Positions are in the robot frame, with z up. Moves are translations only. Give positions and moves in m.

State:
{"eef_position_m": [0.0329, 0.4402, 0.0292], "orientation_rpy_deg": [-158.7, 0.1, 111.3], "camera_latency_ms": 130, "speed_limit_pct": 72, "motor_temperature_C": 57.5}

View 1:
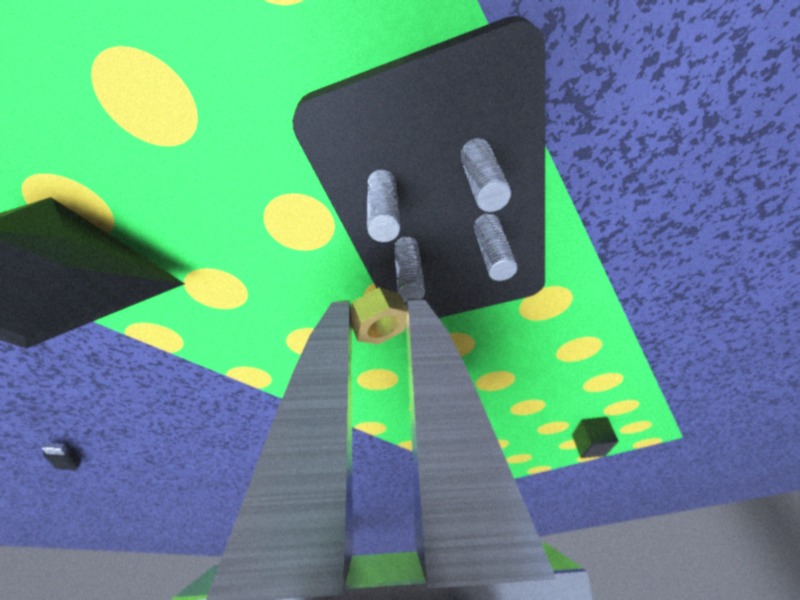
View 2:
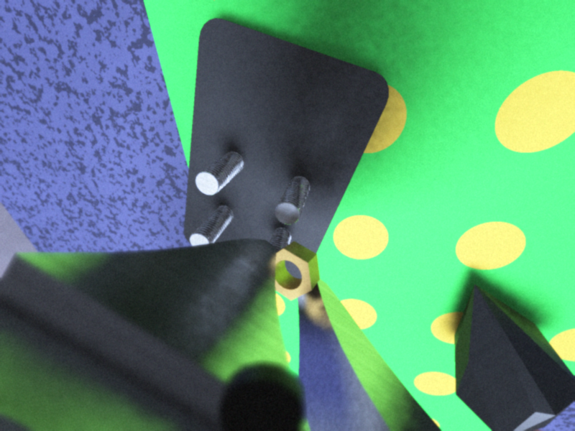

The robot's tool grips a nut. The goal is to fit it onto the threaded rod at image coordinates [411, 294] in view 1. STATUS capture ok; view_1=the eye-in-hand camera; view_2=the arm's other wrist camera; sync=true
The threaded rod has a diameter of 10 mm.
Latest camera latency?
130 ms
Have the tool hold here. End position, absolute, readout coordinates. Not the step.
[0.0329, 0.4402, 0.0292]
